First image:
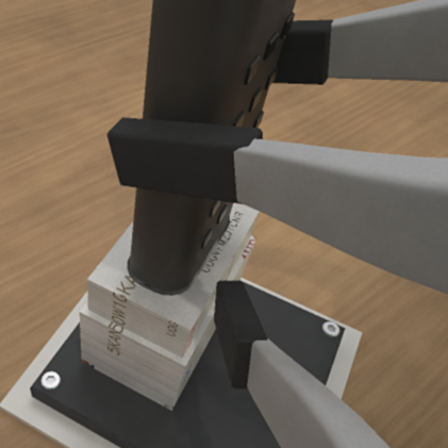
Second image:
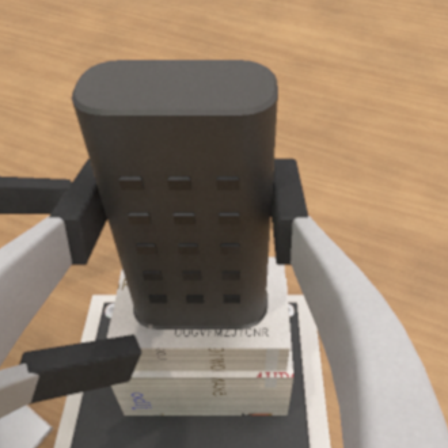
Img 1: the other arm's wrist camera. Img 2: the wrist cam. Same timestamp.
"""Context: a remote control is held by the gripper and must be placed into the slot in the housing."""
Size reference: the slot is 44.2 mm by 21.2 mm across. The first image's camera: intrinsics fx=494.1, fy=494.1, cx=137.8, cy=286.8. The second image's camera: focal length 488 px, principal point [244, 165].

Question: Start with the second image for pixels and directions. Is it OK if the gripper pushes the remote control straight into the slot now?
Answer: Yes. It's lined up and straight, so guide it straight in.
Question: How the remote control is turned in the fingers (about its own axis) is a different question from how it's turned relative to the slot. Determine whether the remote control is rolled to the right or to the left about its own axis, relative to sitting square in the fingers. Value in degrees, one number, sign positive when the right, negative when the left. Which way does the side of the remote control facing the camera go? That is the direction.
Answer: 0
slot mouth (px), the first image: [180, 240]
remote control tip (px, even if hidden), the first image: [180, 240]
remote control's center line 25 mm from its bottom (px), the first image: [193, 179]
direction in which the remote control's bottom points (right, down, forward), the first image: [-0.07, 0.59, 0.80]
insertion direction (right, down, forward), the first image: [-0.07, 0.59, 0.80]
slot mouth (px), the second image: [200, 299]
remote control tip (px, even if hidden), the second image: [200, 299]
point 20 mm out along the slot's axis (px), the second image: [196, 264]
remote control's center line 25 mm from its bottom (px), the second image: [195, 253]
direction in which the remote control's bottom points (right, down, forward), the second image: [0.00, 0.72, 0.69]
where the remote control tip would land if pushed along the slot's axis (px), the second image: [200, 299]
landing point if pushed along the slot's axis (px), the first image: [180, 240]
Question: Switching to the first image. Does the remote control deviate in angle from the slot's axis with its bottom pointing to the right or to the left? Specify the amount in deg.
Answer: 0°
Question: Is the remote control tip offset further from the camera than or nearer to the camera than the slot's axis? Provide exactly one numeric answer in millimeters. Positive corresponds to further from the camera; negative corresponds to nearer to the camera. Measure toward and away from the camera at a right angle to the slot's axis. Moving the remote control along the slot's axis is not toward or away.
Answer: 0.0
